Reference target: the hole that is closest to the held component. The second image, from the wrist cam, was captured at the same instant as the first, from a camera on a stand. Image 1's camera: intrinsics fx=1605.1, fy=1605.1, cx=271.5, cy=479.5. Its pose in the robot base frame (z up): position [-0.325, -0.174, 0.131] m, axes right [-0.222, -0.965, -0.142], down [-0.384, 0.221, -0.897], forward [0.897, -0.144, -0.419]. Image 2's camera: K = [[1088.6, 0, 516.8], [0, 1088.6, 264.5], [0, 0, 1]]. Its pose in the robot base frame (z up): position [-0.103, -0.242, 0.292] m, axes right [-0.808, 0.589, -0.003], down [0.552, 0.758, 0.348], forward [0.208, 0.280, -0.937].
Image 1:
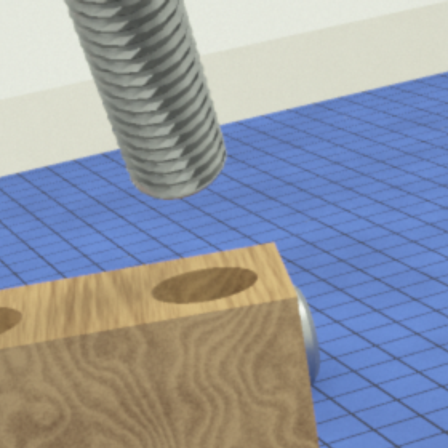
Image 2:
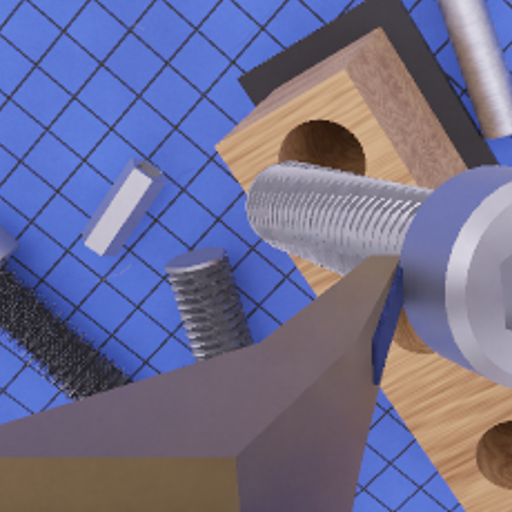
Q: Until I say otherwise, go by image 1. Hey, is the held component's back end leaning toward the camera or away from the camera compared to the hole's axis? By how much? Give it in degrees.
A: toward, 32 degrees

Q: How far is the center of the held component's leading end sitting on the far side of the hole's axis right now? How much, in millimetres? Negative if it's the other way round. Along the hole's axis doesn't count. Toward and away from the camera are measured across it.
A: +5.4

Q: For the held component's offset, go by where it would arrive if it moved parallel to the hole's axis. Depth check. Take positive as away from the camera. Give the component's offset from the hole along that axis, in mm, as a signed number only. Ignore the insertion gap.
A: +5.4
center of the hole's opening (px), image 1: (204, 284)
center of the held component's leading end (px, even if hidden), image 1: (178, 163)
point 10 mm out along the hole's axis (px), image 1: (196, 236)
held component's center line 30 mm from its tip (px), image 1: (140, 48)
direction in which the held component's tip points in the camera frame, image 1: [0.18, 0.52, 0.83]
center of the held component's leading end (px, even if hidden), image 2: (286, 204)
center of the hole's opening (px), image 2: (322, 162)
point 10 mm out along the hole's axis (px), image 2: (315, 173)
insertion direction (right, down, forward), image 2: [0.00, -0.35, 0.94]
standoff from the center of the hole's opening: 23.3 mm
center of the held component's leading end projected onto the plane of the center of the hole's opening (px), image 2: (306, 176)
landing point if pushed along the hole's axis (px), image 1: (198, 277)

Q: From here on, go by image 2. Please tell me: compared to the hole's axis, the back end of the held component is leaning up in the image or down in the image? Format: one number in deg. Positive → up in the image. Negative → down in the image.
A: +9

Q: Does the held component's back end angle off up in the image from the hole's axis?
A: yes
